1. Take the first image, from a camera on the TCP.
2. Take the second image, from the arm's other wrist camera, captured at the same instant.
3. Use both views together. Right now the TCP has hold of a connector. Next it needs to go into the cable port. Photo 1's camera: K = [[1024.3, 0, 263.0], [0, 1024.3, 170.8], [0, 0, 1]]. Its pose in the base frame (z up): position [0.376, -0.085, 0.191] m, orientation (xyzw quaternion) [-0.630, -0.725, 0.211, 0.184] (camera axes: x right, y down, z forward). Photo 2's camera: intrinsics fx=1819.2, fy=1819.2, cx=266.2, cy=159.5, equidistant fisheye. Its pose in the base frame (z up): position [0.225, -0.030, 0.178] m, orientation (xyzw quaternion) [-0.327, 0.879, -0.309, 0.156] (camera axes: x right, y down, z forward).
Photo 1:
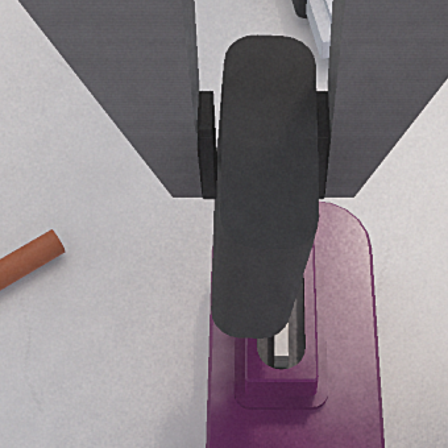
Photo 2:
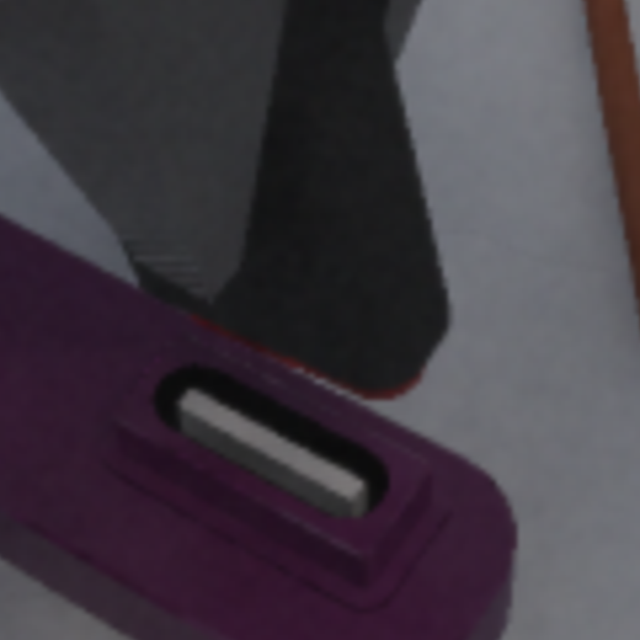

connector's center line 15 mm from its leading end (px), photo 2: (269, 235)
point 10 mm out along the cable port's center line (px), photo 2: (261, 384)
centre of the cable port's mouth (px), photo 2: (268, 439)

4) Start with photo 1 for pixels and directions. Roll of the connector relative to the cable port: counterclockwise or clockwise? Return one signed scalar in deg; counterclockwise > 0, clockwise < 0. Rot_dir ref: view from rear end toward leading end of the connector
0

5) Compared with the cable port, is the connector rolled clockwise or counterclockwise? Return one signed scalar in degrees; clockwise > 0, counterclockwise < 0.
0
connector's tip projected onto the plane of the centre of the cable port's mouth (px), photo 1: (249, 292)

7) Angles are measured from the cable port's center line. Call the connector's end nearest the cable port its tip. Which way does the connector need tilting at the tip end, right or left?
Right

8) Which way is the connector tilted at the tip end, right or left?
Left
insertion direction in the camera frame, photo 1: [0.00, 0.54, 0.84]

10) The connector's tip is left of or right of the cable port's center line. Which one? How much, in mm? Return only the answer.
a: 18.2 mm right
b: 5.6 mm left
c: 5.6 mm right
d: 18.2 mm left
b
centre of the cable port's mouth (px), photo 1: (280, 298)
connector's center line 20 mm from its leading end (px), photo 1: (257, 211)

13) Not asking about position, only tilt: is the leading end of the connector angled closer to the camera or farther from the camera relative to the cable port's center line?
farther

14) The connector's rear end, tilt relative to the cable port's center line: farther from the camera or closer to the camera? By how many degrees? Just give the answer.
7 degrees closer
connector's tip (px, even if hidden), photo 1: (248, 258)
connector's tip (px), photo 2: (302, 331)
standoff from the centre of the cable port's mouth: 12.9 mm
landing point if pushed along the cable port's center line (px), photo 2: (310, 404)
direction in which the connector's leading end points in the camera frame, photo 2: [0.21, 0.64, 0.74]
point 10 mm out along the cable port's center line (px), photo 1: (281, 273)

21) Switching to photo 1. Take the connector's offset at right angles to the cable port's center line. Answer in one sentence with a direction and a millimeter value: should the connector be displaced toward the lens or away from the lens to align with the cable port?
It should be displaced 1.2 mm toward the lens.

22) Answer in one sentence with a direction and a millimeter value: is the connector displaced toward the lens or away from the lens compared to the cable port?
It is displaced 1.2 mm away from the lens.

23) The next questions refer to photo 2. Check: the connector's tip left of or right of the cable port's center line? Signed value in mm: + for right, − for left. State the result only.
+4.5
